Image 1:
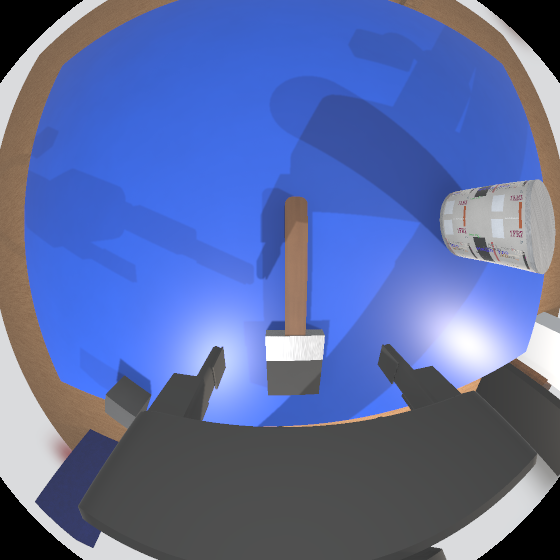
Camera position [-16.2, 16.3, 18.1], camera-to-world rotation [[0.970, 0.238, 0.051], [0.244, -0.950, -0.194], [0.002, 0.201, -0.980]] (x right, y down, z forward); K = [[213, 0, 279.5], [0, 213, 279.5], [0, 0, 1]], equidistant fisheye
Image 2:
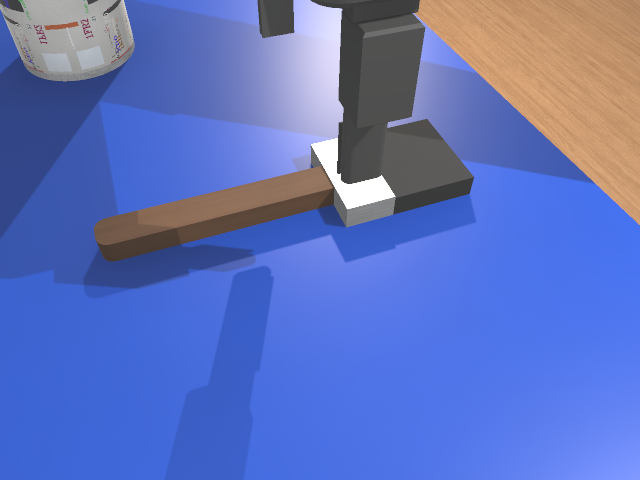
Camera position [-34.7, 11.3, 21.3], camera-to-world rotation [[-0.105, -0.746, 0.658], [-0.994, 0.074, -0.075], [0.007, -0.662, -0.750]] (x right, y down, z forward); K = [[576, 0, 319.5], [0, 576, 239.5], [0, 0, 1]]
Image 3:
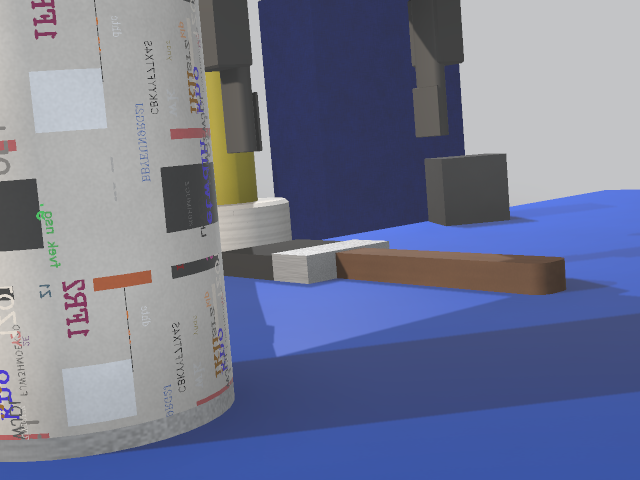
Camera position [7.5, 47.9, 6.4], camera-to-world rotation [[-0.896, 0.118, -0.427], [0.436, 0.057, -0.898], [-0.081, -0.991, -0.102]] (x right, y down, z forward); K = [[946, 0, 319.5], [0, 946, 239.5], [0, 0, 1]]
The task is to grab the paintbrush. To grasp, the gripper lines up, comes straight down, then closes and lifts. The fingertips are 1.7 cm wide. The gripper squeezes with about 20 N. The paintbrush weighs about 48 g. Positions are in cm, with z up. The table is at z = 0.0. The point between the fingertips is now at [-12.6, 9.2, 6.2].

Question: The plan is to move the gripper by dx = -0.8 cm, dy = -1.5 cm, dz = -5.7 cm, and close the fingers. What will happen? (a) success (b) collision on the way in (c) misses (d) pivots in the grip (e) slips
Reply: a

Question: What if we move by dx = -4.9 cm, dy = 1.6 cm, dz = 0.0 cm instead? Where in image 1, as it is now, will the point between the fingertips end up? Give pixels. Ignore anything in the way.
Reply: [236, 321]

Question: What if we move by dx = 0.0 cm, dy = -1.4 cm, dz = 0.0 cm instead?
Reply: [299, 375]

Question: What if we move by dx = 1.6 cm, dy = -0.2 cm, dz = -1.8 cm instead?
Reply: [323, 352]

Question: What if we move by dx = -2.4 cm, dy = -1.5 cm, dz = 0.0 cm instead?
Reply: [264, 369]
